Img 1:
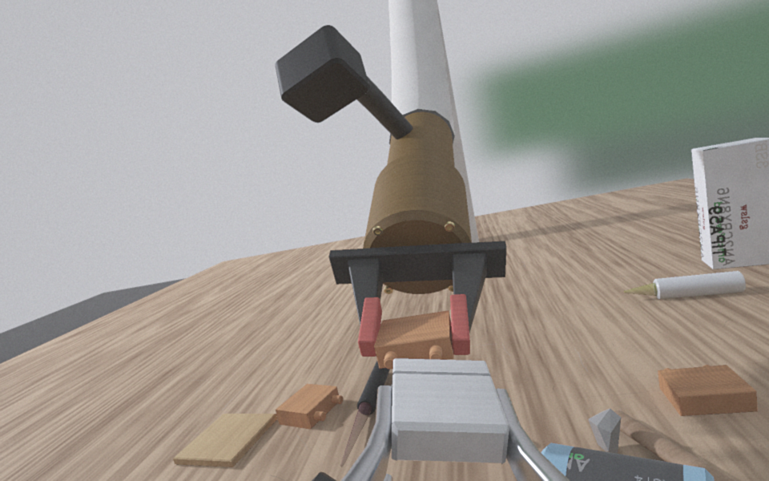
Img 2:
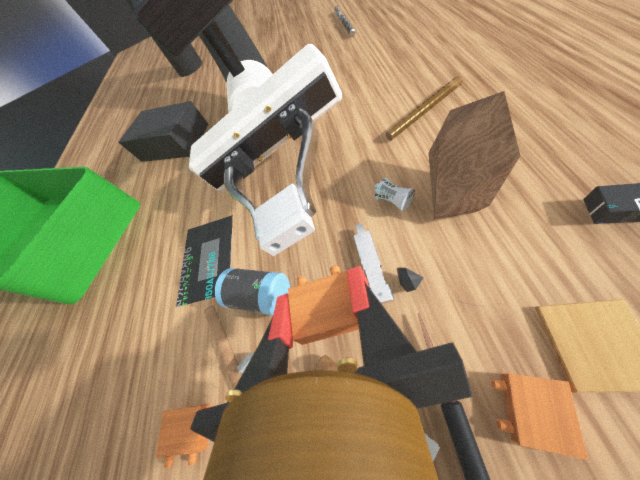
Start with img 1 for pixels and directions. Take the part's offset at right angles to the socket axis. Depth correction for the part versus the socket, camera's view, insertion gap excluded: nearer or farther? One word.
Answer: nearer

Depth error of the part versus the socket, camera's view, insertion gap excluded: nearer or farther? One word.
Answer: farther

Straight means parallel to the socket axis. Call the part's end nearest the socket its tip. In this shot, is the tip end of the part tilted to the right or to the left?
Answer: It's tilted to the left.

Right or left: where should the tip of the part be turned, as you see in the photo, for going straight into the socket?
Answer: right

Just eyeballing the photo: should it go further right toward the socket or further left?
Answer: It should go further right.

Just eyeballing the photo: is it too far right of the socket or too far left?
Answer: It's too far left.
